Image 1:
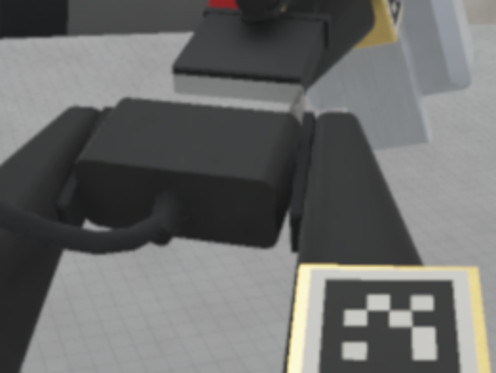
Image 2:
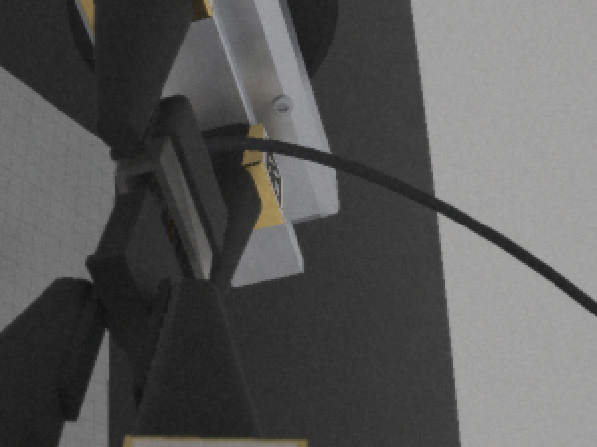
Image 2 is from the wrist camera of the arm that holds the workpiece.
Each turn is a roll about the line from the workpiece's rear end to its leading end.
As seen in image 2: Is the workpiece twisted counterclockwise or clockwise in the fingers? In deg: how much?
15° counterclockwise
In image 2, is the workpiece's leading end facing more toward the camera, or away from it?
Away
